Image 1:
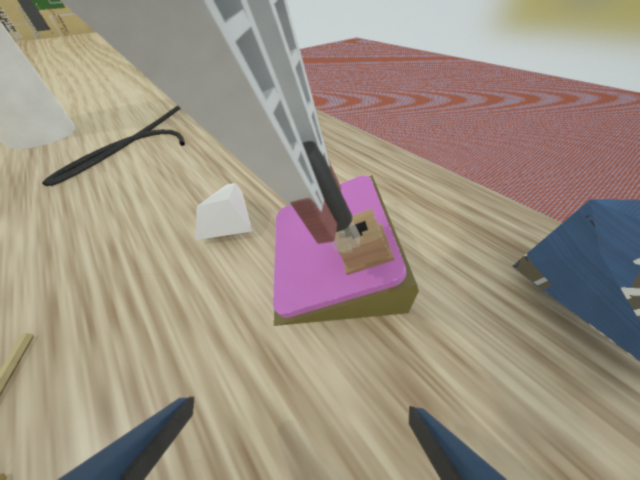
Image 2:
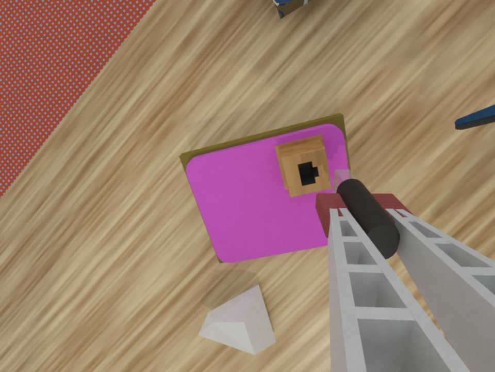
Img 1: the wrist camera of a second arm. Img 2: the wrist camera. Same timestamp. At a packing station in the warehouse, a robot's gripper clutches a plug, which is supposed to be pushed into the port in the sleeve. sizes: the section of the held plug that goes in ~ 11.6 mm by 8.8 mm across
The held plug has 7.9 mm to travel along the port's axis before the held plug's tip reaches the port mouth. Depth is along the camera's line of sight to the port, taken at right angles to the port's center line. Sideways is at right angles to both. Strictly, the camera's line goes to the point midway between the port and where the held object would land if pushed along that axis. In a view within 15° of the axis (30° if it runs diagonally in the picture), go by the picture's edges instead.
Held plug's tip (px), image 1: [347, 243]
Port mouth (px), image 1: [355, 229]
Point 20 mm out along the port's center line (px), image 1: [342, 202]
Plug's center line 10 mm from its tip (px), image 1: [340, 229]
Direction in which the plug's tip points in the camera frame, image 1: [0.40, 0.60, 0.69]
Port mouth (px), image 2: [306, 173]
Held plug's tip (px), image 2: [340, 180]
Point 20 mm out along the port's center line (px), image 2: [313, 190]
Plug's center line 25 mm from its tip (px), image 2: [356, 205]
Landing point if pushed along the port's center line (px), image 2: [336, 174]
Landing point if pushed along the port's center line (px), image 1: [353, 253]

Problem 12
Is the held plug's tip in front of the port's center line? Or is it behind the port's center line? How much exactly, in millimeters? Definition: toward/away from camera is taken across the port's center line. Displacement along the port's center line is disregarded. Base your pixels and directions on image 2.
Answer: 7.8 mm behind

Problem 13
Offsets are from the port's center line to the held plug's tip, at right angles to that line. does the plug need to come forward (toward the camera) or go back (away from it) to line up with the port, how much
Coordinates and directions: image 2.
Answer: forward, 7.8 mm

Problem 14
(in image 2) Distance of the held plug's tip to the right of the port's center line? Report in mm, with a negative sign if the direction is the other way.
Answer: 12.9

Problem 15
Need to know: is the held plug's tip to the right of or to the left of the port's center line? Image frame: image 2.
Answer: Right

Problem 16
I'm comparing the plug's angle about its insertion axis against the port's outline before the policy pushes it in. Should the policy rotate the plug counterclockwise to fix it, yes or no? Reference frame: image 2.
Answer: Yes.
